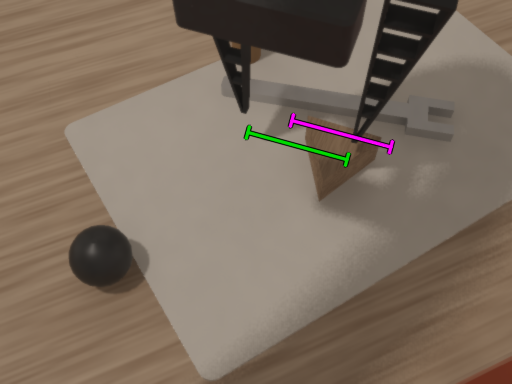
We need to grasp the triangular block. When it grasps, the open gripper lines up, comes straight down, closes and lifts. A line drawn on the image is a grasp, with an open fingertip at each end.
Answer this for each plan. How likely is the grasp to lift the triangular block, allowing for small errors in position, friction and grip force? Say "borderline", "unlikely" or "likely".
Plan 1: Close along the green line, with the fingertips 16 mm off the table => unlikely
